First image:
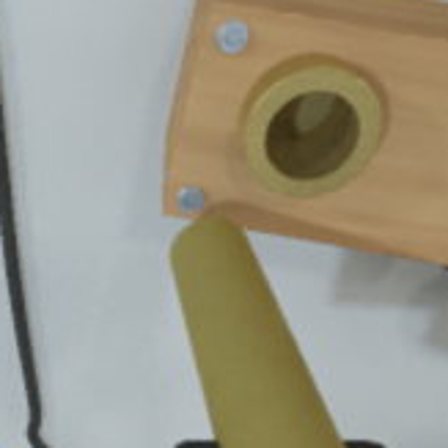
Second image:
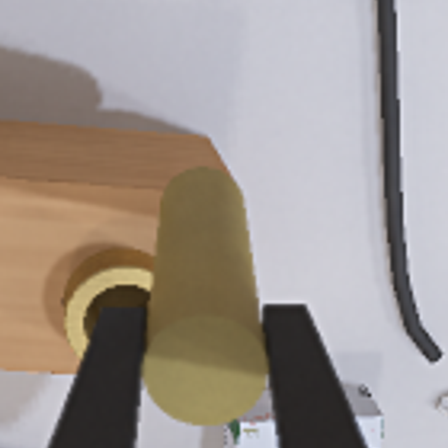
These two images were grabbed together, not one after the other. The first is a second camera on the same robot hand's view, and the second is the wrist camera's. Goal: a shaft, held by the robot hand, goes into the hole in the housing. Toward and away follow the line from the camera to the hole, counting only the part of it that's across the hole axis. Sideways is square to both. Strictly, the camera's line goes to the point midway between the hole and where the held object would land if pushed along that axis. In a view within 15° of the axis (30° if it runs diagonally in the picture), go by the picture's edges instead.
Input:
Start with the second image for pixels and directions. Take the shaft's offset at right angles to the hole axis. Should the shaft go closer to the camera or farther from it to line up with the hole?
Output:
Farther

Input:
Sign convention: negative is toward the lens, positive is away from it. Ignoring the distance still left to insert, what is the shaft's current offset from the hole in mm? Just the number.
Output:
-20.8

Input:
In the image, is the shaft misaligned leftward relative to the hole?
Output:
No

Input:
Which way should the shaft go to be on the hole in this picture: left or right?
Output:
left

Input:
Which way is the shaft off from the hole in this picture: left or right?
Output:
right

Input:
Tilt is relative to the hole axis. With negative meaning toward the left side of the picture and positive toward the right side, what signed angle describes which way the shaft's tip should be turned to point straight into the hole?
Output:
-7°

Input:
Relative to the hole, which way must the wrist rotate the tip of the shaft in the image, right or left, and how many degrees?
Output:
Left, 7 degrees
